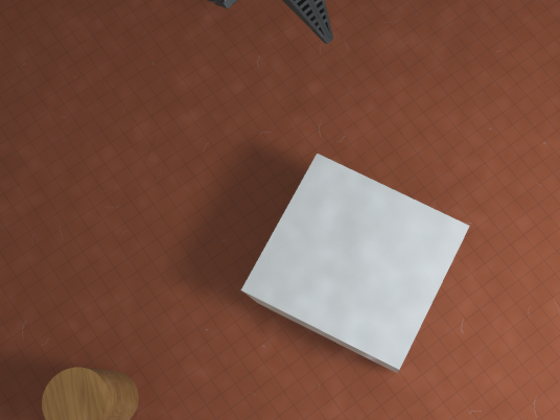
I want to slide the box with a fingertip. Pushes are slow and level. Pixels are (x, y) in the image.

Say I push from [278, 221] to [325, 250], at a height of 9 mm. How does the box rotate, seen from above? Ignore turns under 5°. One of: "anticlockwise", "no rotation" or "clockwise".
no rotation
